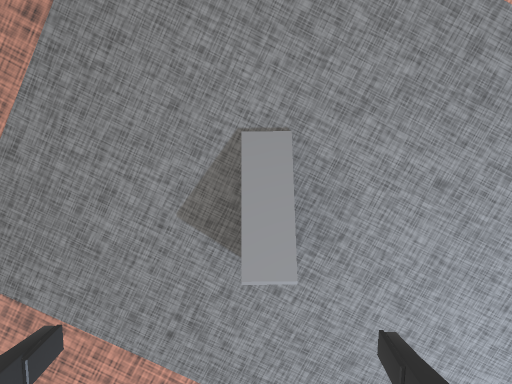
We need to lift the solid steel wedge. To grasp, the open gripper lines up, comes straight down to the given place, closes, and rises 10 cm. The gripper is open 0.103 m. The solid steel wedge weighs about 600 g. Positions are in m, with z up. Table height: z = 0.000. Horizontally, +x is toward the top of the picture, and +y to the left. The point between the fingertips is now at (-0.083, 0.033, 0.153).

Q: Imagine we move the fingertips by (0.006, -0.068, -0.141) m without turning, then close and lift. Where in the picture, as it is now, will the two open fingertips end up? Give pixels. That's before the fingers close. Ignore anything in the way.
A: (264, 220) and (418, 222)

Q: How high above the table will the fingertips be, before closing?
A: 0.012 m

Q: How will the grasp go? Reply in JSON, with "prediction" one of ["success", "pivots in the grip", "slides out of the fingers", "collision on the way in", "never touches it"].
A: {"prediction": "collision on the way in"}
